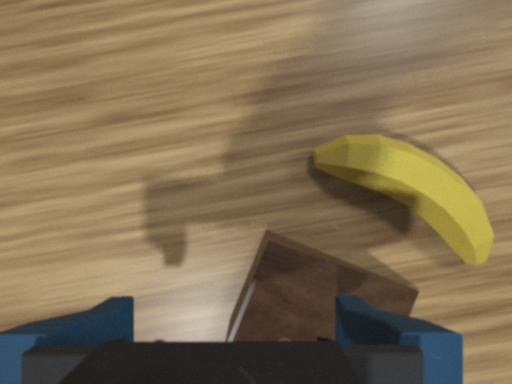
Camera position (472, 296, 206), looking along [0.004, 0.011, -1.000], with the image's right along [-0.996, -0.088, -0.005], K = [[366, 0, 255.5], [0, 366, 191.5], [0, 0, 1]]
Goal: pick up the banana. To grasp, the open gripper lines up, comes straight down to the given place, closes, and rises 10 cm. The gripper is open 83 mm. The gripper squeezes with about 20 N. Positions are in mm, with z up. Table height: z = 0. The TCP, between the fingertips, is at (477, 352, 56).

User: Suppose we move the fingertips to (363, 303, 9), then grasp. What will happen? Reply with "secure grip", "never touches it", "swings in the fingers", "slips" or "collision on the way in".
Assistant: secure grip
